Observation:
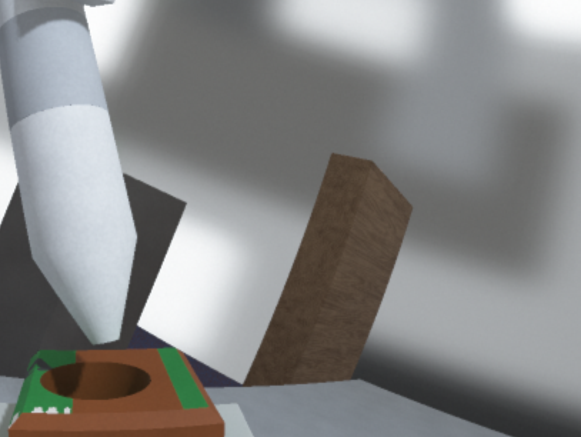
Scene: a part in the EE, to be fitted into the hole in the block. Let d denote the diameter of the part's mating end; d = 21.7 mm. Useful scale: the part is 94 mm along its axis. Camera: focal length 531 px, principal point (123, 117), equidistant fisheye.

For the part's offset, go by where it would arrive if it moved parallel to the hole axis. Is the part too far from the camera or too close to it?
Too close to the camera, by 2.5 mm.
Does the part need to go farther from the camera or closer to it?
Farther from the camera, by 2.5 mm.
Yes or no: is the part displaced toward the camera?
Yes
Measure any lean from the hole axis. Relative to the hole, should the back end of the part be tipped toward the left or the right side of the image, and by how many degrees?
Toward the right side, 12 degrees
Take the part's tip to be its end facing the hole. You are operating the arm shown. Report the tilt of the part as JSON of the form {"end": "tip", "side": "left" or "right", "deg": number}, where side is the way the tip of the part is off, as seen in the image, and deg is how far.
{"end": "tip", "side": "right", "deg": 12}
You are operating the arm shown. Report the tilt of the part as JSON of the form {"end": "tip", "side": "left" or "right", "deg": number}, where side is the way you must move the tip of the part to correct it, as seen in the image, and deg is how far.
{"end": "tip", "side": "left", "deg": 12}
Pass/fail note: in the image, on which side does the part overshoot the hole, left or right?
Right
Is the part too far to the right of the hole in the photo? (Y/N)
Y
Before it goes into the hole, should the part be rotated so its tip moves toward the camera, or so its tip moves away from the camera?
It should be rotated so its tip moves away from the camera.
